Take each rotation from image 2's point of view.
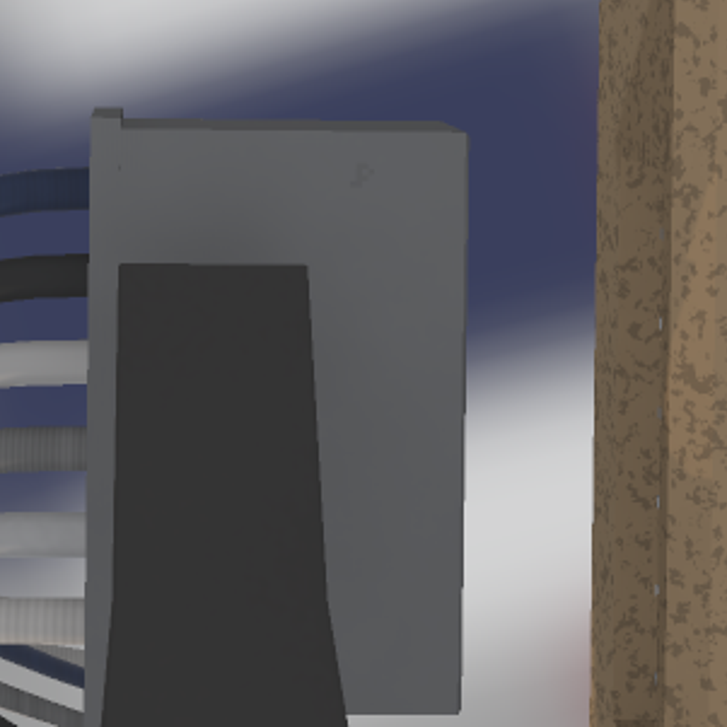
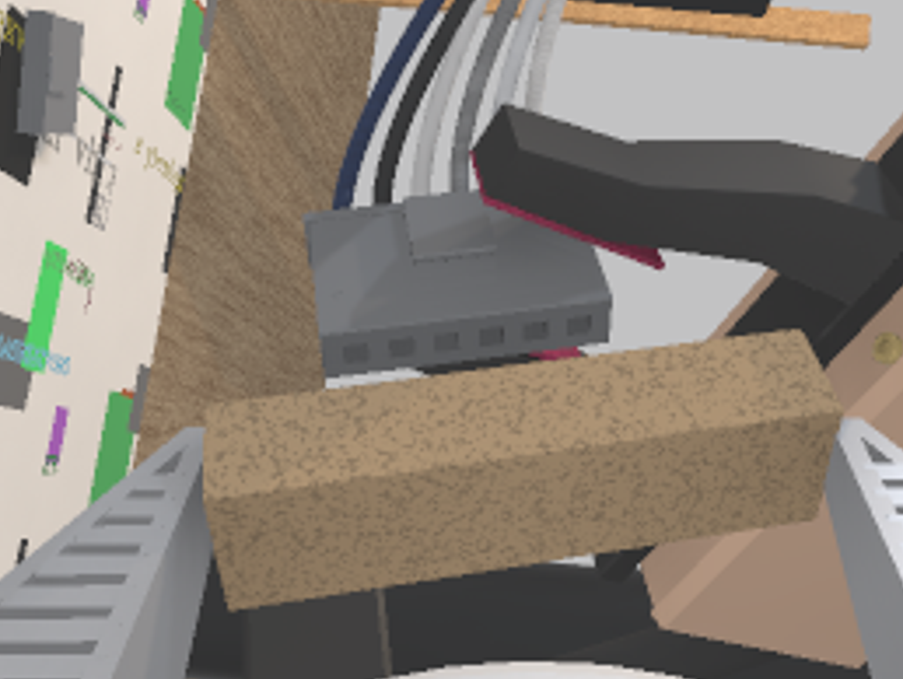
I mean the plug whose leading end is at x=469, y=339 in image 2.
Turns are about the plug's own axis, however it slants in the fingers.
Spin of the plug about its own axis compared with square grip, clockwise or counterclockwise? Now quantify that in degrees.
counterclockwise, 31 degrees
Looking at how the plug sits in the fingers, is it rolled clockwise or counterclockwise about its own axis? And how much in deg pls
counterclockwise, 31 degrees
